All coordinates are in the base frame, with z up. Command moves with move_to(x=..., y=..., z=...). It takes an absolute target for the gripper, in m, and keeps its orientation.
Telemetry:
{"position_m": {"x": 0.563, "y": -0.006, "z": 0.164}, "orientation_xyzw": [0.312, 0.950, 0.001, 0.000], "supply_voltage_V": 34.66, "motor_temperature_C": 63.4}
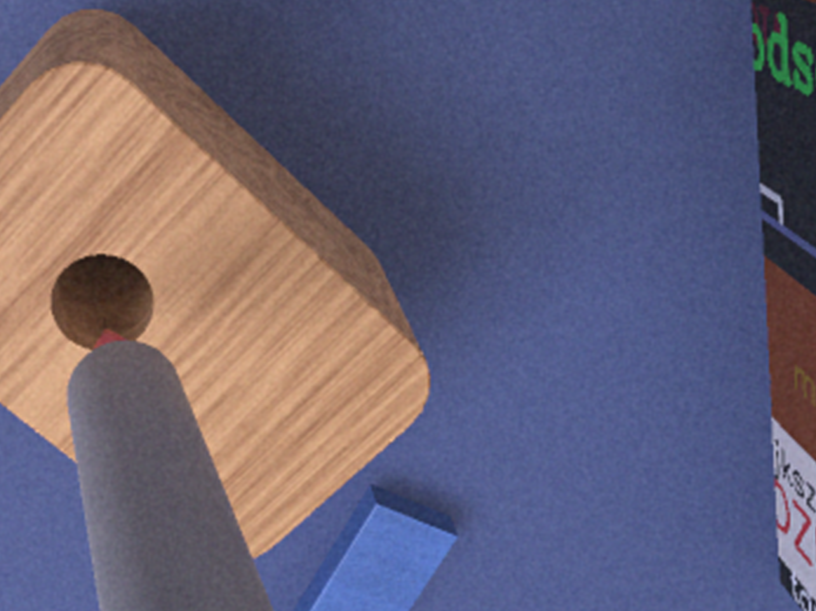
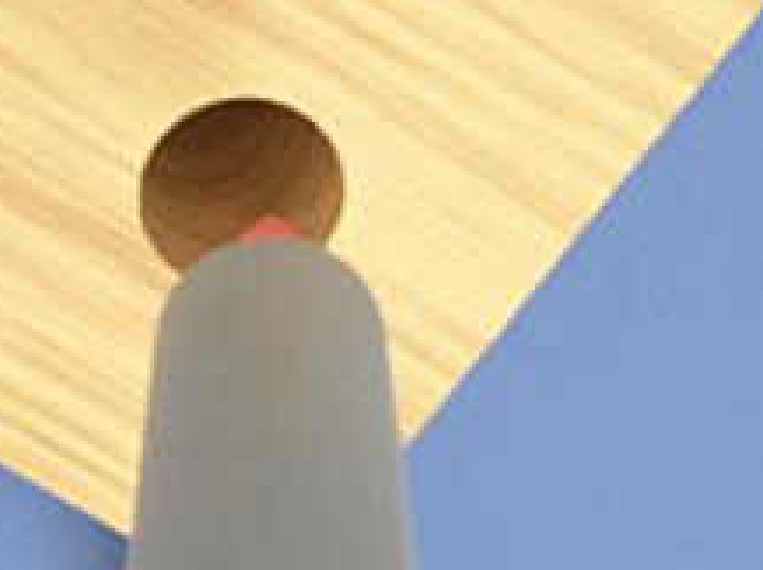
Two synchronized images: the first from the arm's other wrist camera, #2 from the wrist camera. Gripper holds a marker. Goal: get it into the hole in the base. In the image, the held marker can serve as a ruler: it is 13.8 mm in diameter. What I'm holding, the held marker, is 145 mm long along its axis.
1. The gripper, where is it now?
{"x": 0.563, "y": -0.006, "z": 0.164}
